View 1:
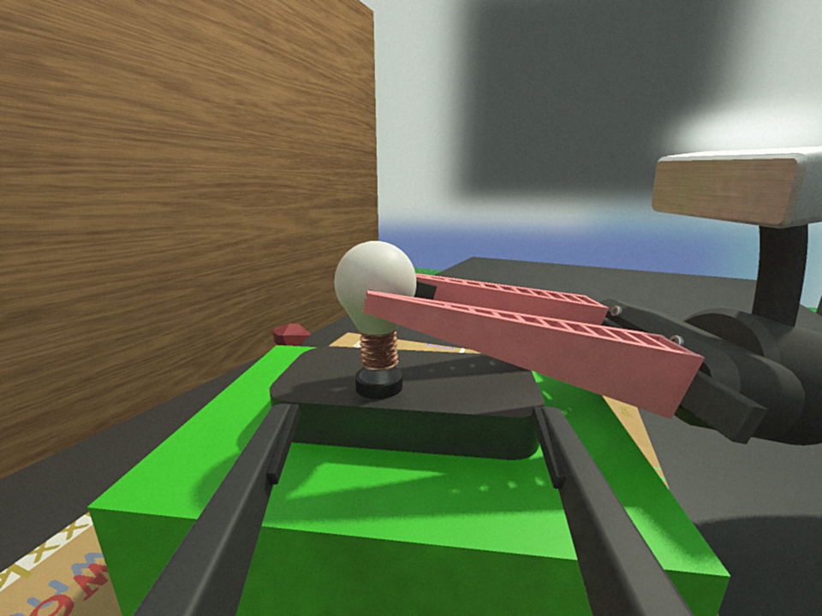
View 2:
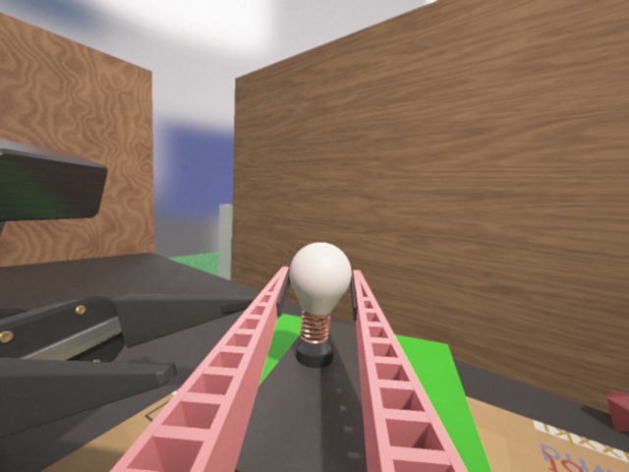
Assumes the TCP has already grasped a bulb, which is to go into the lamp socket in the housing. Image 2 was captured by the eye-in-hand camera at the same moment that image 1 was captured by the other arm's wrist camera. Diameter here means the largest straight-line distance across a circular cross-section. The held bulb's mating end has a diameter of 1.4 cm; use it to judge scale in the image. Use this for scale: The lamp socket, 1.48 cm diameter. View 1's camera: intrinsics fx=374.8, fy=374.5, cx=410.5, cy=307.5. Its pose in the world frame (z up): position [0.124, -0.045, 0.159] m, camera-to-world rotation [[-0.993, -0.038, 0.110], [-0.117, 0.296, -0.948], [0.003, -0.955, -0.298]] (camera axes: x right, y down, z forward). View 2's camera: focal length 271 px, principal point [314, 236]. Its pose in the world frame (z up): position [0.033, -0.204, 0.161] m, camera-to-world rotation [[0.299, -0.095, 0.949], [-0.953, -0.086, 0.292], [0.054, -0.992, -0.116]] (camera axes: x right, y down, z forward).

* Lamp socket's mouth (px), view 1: [378, 374]
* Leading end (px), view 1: [379, 364]
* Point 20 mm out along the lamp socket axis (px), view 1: [377, 325]
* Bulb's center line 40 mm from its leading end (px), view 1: [374, 257]
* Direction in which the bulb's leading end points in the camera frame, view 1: [0.02, 0.97, 0.26]
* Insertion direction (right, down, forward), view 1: [0.00, 0.95, 0.30]
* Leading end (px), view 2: [313, 337]
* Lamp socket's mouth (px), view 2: [315, 346]
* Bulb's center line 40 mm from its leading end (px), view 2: [322, 254]
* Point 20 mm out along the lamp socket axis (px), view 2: [317, 306]
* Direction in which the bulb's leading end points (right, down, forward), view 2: [-0.10, 0.99, 0.10]
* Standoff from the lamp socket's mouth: 0.49 cm
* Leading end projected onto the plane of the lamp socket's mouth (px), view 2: [313, 346]
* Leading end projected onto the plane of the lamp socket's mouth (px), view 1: [379, 375]
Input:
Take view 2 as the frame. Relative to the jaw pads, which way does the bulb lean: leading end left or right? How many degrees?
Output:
Left, 4 deg
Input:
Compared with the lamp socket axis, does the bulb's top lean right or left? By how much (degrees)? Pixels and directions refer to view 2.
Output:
Right, 3 deg
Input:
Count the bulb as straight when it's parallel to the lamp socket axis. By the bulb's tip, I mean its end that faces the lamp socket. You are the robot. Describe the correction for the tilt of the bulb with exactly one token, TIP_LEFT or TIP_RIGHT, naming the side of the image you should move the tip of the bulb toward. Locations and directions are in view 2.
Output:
TIP_RIGHT
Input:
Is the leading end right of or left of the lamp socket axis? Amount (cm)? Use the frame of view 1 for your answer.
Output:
Right, 0.04 cm
